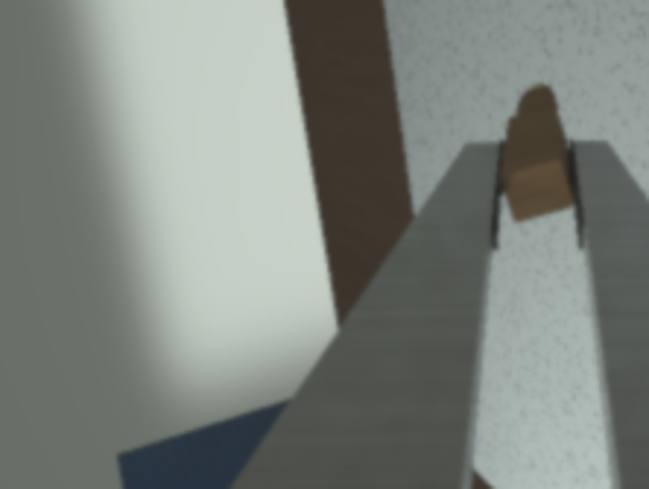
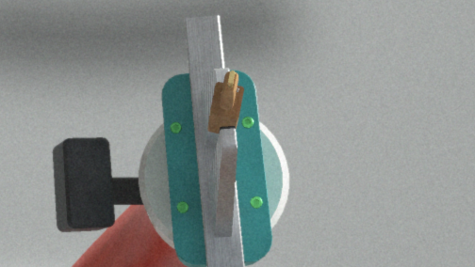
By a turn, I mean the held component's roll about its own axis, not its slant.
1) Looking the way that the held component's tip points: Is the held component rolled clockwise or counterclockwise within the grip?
Counterclockwise
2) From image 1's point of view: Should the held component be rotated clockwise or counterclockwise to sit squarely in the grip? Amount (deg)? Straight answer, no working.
16 degrees clockwise
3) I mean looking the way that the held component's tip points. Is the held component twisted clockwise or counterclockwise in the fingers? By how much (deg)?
16 degrees counterclockwise
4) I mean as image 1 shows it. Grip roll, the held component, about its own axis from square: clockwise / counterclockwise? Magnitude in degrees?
16 degrees counterclockwise
